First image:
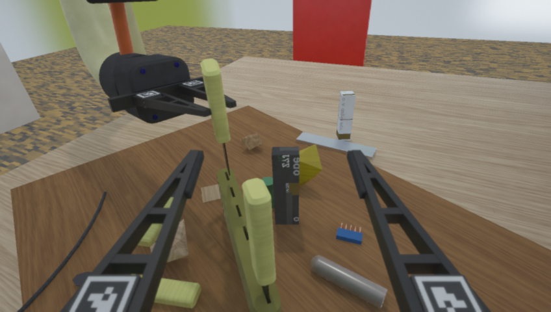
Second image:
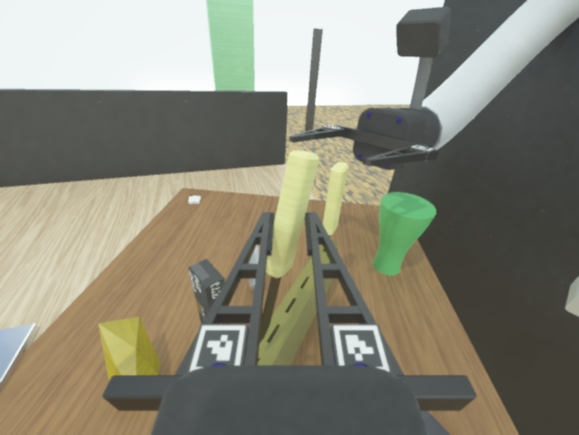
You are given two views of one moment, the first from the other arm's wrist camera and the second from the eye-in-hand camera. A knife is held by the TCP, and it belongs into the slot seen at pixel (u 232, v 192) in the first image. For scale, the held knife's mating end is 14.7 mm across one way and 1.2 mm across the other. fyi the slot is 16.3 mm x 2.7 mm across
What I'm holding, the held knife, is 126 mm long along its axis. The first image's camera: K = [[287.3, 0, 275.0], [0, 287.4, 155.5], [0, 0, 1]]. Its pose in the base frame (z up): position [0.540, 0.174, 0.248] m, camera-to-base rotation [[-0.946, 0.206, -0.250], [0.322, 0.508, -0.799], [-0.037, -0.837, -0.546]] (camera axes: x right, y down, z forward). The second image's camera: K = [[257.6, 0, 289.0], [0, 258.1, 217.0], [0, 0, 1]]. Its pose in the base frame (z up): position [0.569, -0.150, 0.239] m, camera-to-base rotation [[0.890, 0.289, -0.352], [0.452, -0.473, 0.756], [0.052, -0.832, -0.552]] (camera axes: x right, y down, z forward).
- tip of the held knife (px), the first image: (228, 173)
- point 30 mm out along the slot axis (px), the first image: (228, 167)
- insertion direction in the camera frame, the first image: [0.04, 0.84, 0.55]
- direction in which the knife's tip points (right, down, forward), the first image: [-0.02, 0.65, 0.76]
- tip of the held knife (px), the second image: (261, 340)
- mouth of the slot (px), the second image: (273, 333)
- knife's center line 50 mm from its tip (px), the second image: (276, 277)
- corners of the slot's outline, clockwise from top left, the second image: (277, 323), (280, 325), (269, 343), (266, 341)
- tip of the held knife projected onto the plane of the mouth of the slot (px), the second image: (261, 350)
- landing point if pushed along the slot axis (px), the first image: (230, 183)
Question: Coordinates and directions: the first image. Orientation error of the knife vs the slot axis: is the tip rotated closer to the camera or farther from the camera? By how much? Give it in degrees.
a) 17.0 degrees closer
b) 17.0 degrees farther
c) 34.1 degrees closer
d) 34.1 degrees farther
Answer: b
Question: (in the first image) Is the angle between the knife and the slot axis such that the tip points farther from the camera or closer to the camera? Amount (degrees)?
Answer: farther, 17.0 degrees
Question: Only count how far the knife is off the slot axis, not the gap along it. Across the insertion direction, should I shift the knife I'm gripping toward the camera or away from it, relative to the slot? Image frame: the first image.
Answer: I should shift it toward the camera.
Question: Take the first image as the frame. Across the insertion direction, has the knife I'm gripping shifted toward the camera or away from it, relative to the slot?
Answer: It has shifted away from the camera.
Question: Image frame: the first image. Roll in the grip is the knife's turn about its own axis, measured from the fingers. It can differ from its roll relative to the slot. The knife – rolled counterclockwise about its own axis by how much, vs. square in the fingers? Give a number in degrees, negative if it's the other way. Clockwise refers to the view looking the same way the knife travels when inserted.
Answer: -25.2
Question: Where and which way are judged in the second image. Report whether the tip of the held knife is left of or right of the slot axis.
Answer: left
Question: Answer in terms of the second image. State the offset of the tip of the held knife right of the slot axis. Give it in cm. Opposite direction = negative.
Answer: -0.8
